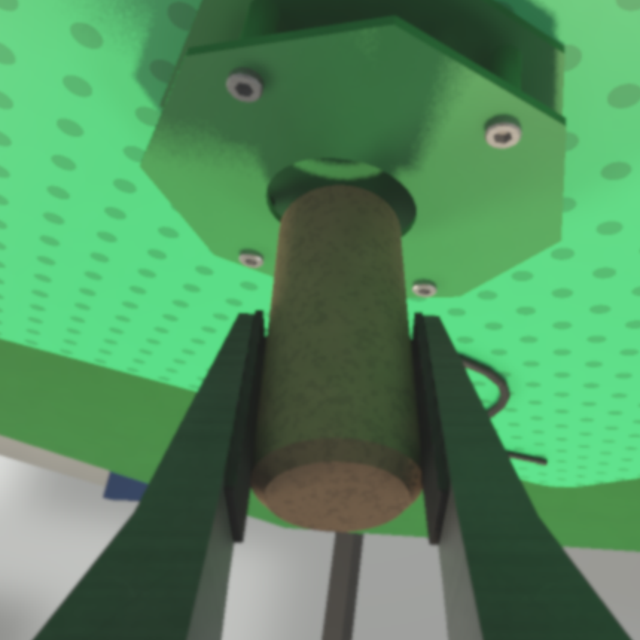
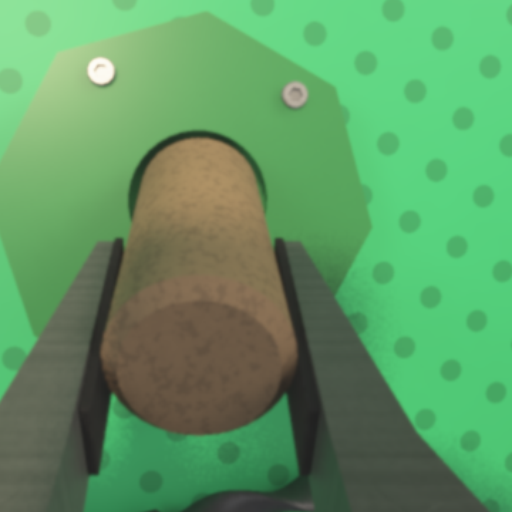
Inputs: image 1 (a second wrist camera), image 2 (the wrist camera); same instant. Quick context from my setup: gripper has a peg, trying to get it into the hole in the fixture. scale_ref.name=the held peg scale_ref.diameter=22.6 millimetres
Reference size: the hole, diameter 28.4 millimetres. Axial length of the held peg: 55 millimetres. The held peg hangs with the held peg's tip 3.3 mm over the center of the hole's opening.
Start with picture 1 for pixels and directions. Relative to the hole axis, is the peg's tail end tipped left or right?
Right

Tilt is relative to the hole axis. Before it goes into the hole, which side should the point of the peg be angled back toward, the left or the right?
It should be angled back toward the right.

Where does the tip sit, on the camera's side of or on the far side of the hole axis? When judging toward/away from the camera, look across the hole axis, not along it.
Far side

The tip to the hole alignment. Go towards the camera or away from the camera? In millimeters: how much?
2.2 mm towards

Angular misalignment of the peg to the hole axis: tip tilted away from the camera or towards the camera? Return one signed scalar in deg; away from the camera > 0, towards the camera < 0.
+19

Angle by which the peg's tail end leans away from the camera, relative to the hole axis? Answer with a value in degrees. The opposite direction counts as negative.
-19
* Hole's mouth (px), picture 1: [340, 208]
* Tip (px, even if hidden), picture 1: [339, 230]
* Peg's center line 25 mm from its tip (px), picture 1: [338, 326]
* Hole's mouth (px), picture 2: [198, 200]
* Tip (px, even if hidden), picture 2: [199, 190]
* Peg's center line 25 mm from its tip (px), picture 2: [199, 248]
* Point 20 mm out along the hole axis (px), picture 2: [212, 208]
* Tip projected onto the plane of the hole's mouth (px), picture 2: [197, 190]
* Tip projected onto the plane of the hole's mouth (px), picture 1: [342, 215]

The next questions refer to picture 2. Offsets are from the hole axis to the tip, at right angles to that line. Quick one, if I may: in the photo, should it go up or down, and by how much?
Down, 2.2 mm
